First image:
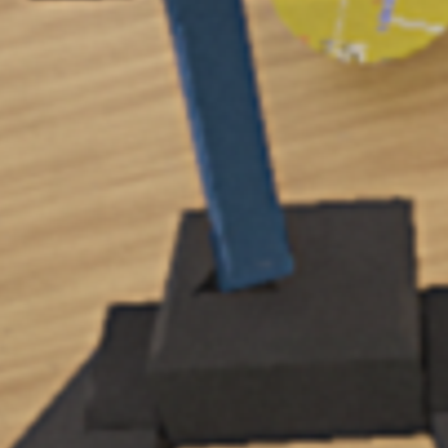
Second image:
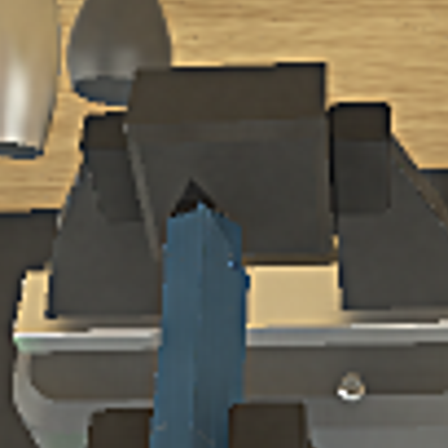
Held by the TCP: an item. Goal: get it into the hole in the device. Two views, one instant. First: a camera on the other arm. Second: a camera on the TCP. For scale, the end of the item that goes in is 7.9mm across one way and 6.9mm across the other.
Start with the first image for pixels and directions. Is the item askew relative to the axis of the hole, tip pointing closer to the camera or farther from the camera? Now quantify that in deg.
farther, 2°
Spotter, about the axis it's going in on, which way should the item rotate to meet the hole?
Clockwise
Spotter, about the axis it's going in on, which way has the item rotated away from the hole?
Counterclockwise
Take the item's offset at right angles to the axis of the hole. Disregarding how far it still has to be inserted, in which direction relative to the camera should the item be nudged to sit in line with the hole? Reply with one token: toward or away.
away
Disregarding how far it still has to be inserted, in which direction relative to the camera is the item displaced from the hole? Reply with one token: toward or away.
toward
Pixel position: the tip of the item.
[253, 269]
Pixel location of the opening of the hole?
[237, 273]
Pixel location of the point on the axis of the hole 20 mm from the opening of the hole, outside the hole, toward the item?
[200, 128]
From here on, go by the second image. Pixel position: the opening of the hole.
[196, 208]
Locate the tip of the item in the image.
[211, 223]
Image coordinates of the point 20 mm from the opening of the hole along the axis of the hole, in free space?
[183, 305]
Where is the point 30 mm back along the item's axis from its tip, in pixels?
[201, 382]
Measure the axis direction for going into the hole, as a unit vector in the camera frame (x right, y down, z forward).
[0.02, -0.74, 0.67]
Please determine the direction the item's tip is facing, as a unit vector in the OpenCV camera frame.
[-0.01, -0.76, 0.65]
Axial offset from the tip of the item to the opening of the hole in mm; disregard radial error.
1.9 mm
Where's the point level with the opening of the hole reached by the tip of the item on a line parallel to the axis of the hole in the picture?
[212, 214]
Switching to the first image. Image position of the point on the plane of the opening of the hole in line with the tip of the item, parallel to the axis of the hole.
[256, 281]
